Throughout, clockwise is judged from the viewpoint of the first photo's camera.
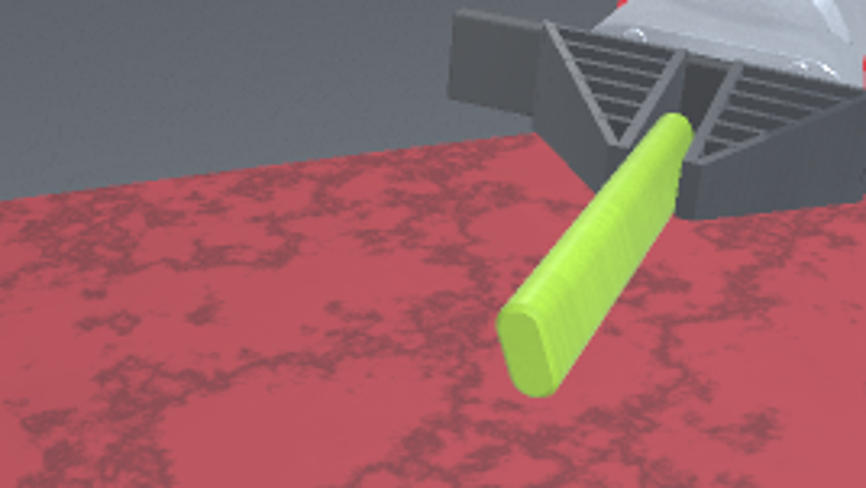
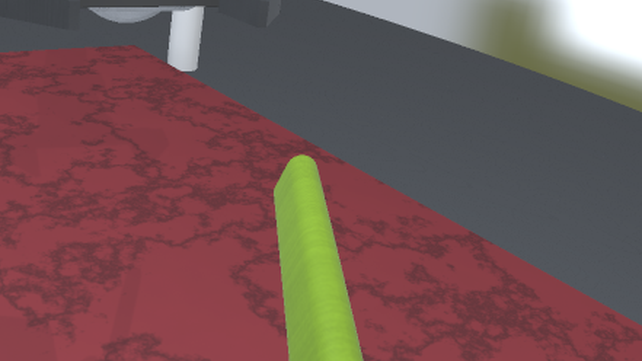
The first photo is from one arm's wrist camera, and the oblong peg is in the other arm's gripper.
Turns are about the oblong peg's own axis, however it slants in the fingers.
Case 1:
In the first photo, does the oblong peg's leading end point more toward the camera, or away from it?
toward
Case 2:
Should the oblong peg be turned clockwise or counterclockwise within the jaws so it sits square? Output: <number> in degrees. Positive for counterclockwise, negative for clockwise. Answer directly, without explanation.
-22
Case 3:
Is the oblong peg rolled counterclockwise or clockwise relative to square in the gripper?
counterclockwise
